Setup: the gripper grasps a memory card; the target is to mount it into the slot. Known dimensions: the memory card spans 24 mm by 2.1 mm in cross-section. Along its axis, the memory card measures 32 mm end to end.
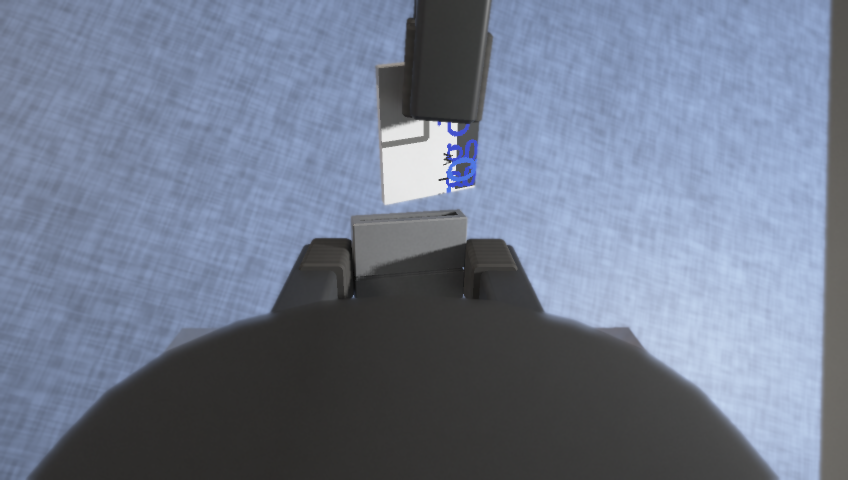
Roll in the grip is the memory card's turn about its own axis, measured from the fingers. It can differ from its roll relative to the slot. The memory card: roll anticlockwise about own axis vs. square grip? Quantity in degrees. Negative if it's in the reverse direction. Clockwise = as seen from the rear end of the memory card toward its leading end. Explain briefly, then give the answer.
Across its leading end, its midline runs from (383, 203) to (473, 185)
Square in the fingers, that would run from (380, 195) to (478, 193)
So it's rolled about 21° anticlockwise
Final answer: 21
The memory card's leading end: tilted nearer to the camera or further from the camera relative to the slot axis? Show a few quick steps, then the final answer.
If it were straight, the memory card would be seen about 72° from end-on
It's seen about 61° from end-on
Its rear end leans 72 - 61 = 11° nearer to the camera, so its leading end points further from the camera
Final answer: Further
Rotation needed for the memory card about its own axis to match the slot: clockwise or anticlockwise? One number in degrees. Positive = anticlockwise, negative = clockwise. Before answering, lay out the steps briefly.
Across its leading end, its midline runs from (383, 203) to (473, 185)
Matched to the slot, that would run from (381, 199) to (476, 189)
So it's rolled about 10° anticlockwise
Final answer: -10
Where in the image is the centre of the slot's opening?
(409, 216)
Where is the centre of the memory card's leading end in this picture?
(429, 194)
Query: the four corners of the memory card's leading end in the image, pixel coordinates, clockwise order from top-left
(381, 201), (471, 184), (474, 187), (384, 205)
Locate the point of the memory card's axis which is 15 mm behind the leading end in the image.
(430, 136)
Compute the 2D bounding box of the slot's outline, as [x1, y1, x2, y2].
[359, 211, 458, 221]
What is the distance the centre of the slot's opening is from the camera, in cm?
12.6 cm
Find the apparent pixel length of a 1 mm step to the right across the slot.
4.0
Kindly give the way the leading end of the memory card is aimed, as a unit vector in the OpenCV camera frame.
[0.00, 0.83, 0.56]
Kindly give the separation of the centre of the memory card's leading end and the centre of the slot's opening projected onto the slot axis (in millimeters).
5.3 mm
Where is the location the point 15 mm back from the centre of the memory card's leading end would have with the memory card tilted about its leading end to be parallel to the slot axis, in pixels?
(430, 133)
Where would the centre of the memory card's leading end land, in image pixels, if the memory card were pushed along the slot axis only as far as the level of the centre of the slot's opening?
(429, 214)
